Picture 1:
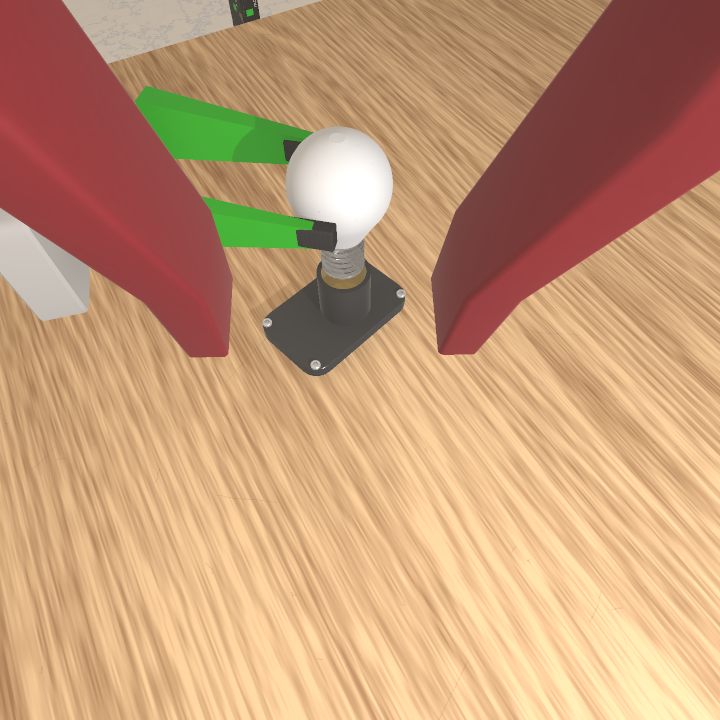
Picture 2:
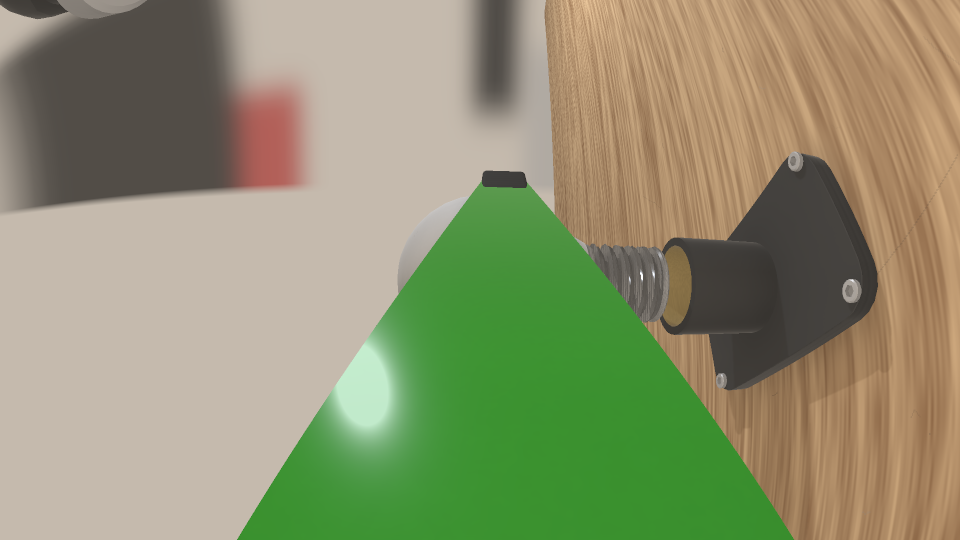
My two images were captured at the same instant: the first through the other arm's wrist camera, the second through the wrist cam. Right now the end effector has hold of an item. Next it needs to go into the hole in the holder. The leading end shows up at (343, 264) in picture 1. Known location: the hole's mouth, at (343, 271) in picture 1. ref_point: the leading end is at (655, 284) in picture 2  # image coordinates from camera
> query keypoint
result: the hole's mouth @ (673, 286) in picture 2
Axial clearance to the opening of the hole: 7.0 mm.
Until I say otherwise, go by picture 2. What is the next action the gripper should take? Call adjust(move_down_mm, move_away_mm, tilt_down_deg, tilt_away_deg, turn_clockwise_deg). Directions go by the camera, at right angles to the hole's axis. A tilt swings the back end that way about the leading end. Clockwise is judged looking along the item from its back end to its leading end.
adjust(0.3, 0.2, 0, 0, 0)
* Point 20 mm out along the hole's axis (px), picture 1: (342, 248)
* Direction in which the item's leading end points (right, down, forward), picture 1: [0.01, 0.52, 0.85]
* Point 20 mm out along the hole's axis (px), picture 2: (619, 284)
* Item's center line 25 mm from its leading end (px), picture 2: (584, 282)
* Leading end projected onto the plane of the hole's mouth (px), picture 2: (673, 285)
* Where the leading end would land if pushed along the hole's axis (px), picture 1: (343, 271)
